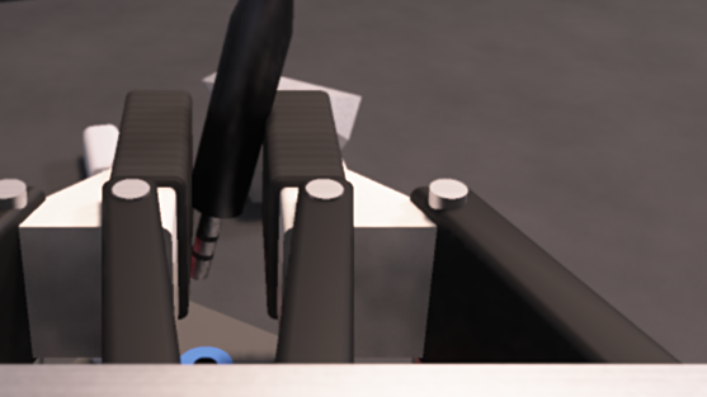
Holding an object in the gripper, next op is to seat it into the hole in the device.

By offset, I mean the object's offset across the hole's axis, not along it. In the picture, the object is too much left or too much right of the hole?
Too much left

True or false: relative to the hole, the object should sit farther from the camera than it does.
False

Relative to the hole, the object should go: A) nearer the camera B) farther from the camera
A

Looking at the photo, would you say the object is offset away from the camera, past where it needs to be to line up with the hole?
Yes

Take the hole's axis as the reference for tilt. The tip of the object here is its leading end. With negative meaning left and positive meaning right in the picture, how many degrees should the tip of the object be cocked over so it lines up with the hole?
13°

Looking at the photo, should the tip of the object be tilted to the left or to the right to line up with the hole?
To the right.

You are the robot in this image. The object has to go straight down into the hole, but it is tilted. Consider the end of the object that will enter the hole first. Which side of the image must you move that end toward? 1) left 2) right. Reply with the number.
2
